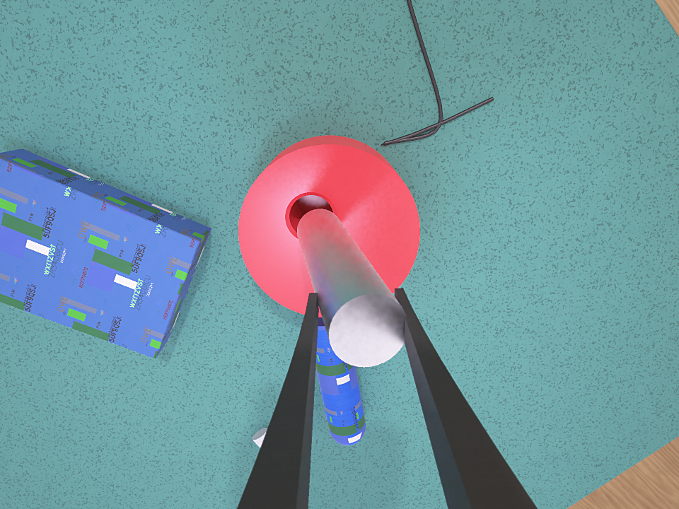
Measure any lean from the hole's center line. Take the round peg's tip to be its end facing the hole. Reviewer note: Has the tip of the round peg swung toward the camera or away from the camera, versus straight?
The tip has swung 3° away from the camera.
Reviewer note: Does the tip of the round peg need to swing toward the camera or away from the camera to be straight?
The tip needs to swing 3° toward the camera.
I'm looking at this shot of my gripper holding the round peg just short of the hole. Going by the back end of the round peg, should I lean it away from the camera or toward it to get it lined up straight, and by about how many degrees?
Away from the camera, 3°
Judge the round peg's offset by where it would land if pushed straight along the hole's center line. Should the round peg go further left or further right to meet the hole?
left
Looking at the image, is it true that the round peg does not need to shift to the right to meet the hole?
Yes
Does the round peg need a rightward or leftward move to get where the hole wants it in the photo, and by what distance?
Leftward, 5 mm
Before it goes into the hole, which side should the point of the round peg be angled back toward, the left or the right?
It should be angled back toward the right.
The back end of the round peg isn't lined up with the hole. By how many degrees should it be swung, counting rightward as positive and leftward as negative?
-9°
